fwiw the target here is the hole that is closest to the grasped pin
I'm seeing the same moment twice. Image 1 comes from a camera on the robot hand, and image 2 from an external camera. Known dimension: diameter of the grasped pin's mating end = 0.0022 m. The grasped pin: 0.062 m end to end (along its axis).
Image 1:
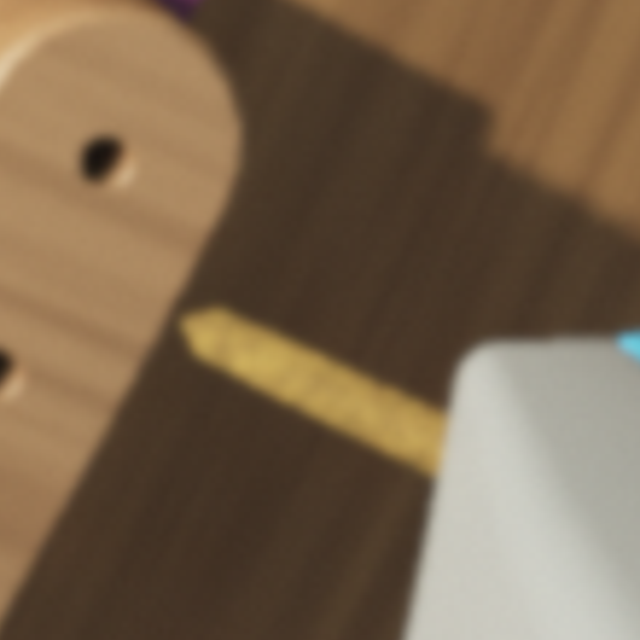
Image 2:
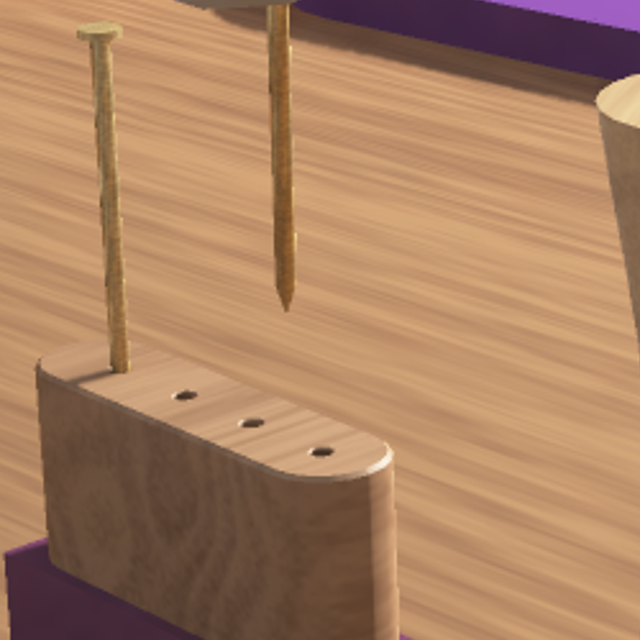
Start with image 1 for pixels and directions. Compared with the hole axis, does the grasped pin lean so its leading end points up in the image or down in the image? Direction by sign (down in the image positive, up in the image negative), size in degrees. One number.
5
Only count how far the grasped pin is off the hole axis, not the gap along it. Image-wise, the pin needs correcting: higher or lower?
Higher
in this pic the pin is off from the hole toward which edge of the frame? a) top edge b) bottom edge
b
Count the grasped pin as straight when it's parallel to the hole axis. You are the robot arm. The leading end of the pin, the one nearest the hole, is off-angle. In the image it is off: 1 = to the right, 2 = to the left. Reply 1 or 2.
2
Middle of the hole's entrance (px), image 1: (106, 161)
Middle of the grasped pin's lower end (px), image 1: (184, 320)
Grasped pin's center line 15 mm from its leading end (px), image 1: (331, 392)
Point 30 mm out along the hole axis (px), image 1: (270, 346)
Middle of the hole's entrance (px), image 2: (321, 451)
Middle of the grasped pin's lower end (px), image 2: (286, 312)
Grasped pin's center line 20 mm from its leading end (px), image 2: (281, 146)
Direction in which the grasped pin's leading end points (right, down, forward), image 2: [-0.03, 0.86, 0.51]
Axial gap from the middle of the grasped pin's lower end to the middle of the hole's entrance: 15.8 mm
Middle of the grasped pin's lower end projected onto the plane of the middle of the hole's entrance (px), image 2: (292, 448)
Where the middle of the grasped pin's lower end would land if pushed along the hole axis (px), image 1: (107, 226)
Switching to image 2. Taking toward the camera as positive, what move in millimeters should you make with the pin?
1.3 mm
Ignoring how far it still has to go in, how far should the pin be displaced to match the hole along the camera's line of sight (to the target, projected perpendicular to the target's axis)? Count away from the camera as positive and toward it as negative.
-1.3 mm
